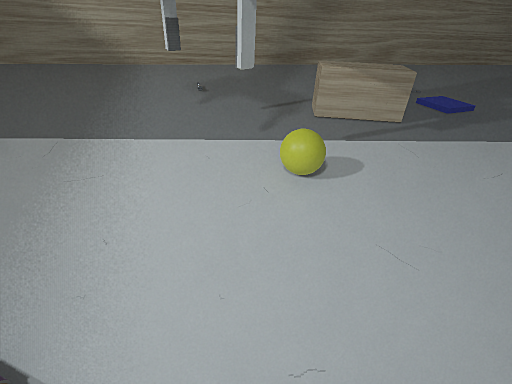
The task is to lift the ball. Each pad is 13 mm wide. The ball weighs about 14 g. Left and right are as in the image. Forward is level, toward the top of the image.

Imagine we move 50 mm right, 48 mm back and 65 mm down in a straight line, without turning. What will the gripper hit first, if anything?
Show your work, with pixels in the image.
Path of the gripper's tip: [204, 58] to [258, 151]
Height above the table: 71 mm to 6 mm
After 59 mm, a finger hits the ball at [290, 133].
Answer: The ball
